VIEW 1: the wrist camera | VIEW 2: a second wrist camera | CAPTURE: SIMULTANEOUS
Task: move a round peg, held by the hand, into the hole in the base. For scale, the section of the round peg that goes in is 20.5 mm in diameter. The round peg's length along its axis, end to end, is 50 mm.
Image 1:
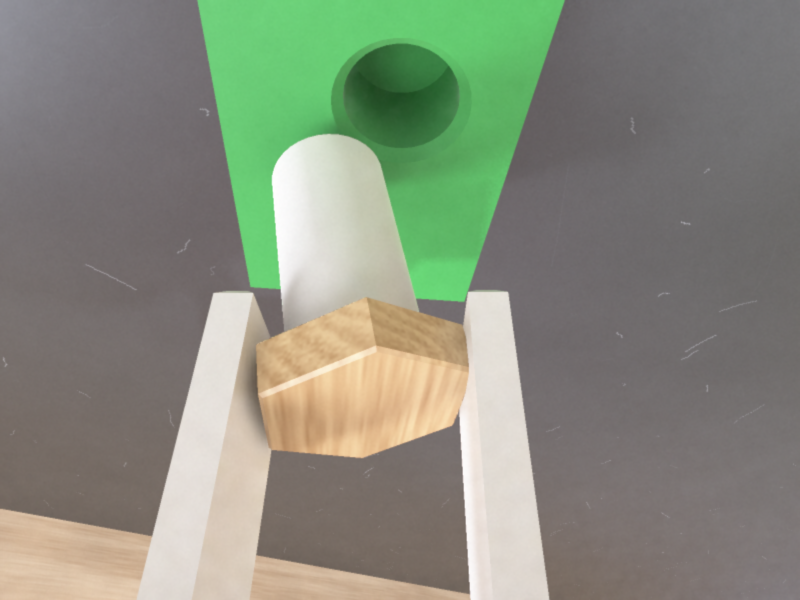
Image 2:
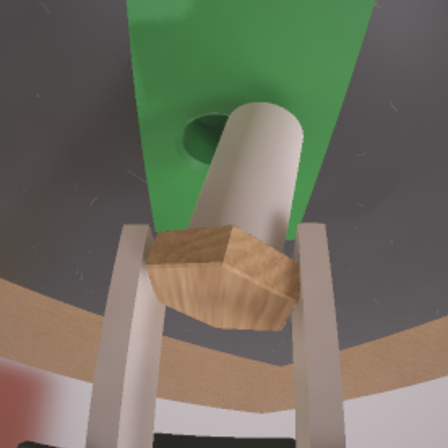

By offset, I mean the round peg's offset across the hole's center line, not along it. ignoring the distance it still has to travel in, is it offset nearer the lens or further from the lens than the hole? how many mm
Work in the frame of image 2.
nearer the lens, 12 mm
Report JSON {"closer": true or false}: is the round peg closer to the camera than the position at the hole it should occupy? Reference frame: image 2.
{"closer": true}
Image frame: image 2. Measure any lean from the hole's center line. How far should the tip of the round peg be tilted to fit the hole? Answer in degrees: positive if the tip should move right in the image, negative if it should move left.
-11°
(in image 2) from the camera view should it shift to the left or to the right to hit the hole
to the left
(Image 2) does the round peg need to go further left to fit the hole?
yes
